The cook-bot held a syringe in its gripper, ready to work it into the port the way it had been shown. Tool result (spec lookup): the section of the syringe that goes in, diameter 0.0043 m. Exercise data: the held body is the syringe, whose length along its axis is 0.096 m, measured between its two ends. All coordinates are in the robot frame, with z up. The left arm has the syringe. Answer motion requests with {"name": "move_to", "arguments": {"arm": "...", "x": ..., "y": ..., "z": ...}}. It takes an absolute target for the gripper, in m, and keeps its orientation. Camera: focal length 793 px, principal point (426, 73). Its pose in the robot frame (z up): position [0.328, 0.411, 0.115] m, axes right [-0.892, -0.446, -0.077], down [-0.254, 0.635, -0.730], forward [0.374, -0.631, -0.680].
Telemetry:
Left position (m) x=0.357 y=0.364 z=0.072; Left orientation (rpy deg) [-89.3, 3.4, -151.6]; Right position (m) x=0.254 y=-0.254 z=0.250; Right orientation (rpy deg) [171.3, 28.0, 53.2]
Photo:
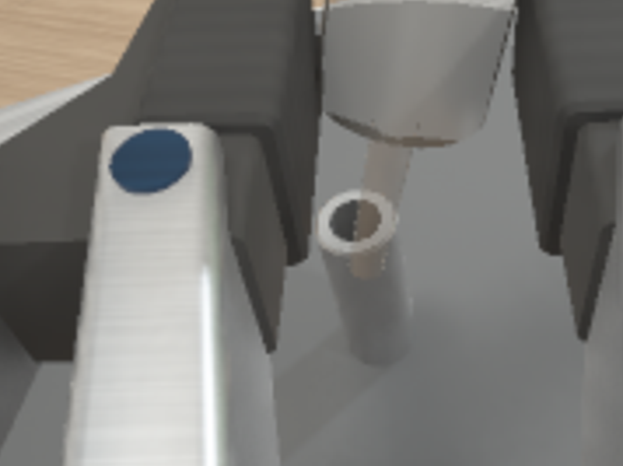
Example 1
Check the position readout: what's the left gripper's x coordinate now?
0.357

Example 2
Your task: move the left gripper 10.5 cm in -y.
{"name": "move_to", "arguments": {"arm": "left", "x": 0.357, "y": 0.259, "z": 0.072}}
